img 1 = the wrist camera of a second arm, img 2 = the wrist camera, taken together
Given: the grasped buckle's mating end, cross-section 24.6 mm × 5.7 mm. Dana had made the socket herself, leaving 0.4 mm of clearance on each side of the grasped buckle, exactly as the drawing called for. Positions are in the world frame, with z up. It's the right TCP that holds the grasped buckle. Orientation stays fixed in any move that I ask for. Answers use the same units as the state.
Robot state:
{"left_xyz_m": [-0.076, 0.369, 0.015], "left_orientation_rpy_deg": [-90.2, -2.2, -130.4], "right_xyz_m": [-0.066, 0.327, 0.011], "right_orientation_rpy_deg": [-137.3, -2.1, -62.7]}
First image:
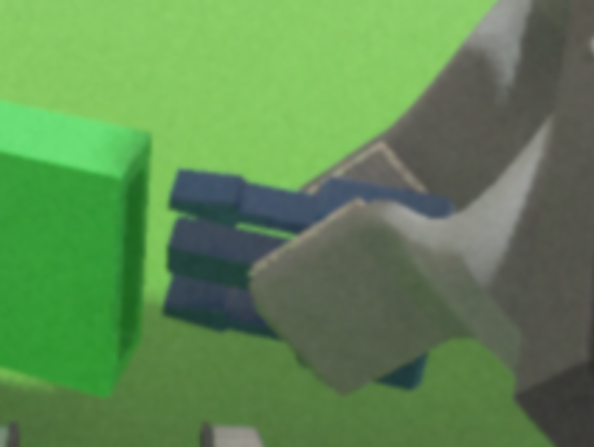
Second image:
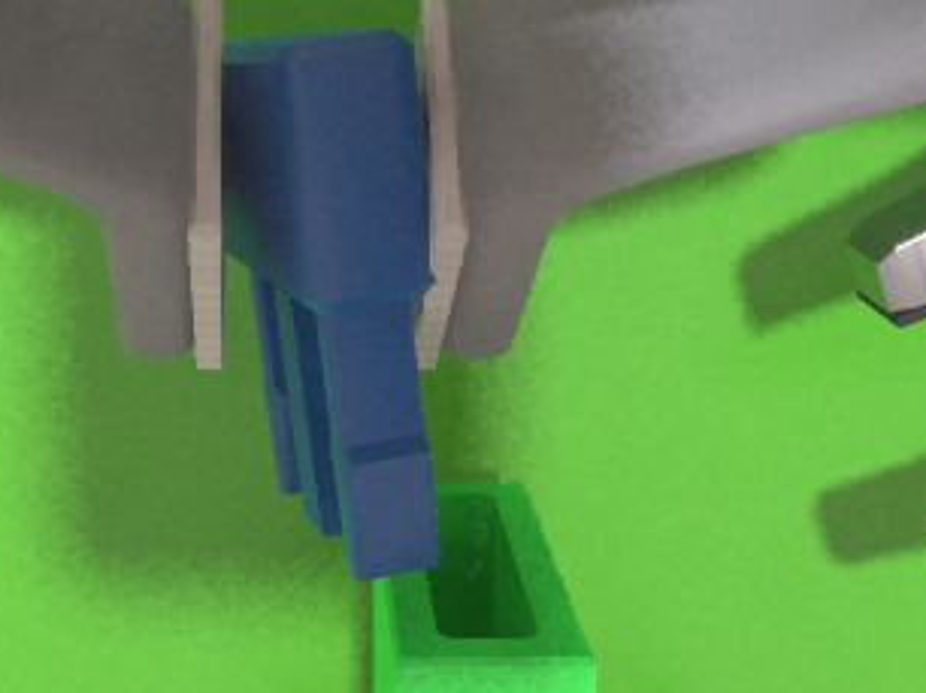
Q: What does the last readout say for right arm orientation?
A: [-137.3, -2.1, -62.7]
